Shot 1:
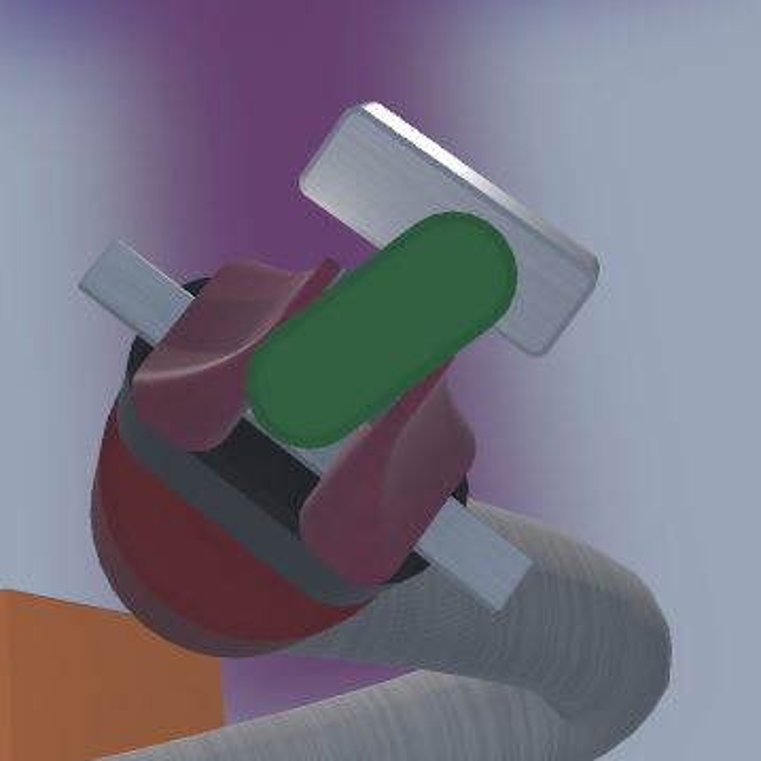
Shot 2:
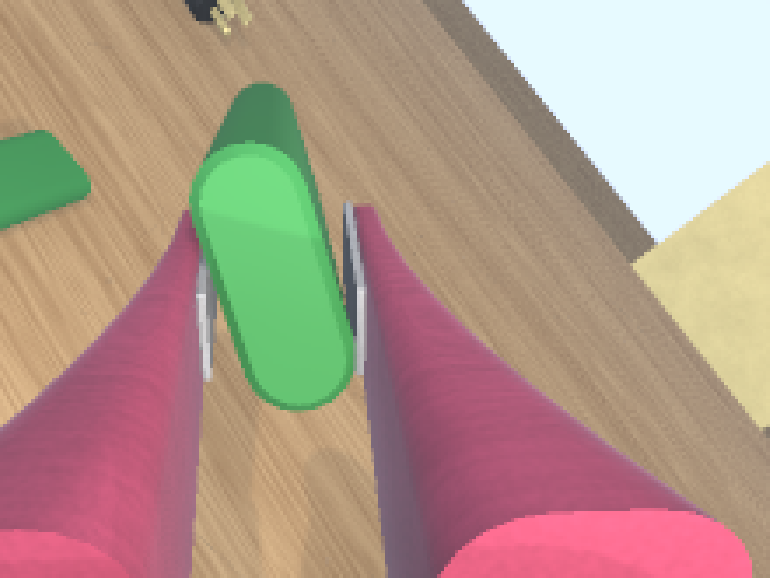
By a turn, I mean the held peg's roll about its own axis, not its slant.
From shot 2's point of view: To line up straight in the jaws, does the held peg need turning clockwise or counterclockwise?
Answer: Clockwise
